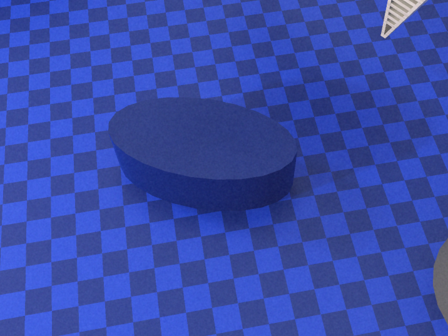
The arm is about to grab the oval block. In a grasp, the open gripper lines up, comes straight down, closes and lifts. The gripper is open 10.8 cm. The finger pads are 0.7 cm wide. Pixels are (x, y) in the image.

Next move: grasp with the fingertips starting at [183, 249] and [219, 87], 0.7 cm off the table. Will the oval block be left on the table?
No
